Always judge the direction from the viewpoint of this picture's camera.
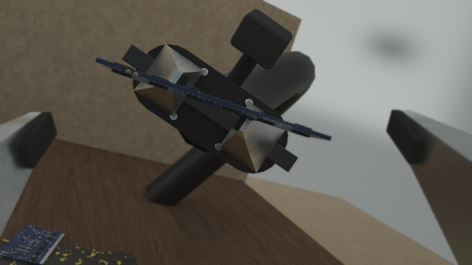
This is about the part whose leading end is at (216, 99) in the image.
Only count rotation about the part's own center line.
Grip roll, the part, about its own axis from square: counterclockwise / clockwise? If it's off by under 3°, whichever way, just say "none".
Counterclockwise
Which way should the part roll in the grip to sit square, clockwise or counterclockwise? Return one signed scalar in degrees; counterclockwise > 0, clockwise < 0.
-16
